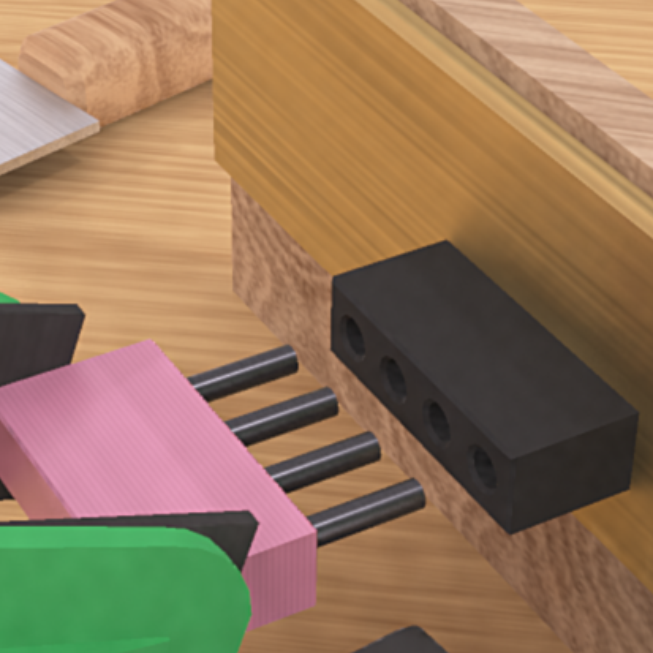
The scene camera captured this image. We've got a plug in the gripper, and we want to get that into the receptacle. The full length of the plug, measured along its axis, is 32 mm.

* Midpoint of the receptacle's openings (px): (414, 401)
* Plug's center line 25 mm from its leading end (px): (121, 504)
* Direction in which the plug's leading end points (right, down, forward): [0.89, -0.29, 0.36]
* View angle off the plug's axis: 66°
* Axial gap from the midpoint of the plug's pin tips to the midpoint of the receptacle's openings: 7.2 mm
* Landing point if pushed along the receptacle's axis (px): (414, 401)
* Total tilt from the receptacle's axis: 0°
